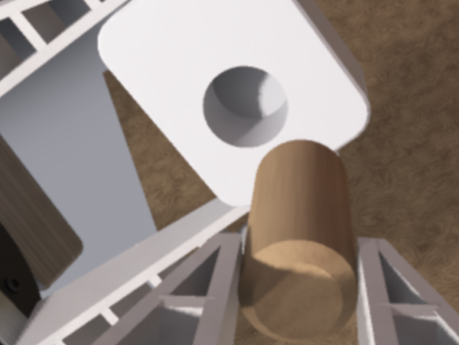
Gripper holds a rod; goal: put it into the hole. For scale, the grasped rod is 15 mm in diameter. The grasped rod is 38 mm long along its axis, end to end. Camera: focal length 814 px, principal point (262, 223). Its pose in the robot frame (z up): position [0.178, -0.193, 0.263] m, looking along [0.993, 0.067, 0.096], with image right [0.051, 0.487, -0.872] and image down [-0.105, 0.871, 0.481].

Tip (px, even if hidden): (301, 177)
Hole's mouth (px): (245, 108)
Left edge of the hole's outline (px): (202, 102)
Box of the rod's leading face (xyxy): [268, 146, 335, 208]
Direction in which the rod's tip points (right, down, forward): [0.06, -0.45, 0.89]
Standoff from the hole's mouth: 26.4 mm
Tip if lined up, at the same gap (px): (233, 160)
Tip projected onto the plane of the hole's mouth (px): (303, 123)
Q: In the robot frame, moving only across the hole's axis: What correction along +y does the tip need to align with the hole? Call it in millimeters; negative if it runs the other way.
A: -7.9
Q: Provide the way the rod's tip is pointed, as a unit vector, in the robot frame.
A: [0.94, -0.30, -0.18]
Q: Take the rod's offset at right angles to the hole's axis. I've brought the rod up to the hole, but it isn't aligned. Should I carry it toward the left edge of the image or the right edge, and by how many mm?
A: The left edge, 11.4 mm
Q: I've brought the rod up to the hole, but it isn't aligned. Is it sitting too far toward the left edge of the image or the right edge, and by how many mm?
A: The right edge, 11.4 mm
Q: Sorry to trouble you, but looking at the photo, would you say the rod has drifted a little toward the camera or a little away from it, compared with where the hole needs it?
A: away
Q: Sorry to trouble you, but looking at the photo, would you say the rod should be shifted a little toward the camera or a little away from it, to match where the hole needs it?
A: toward
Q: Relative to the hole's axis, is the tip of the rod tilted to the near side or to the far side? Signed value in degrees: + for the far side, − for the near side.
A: 0.0
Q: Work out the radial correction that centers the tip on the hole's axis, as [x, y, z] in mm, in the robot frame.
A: [-1.0, -7.9, 8.3]
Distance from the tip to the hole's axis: 11.5 mm
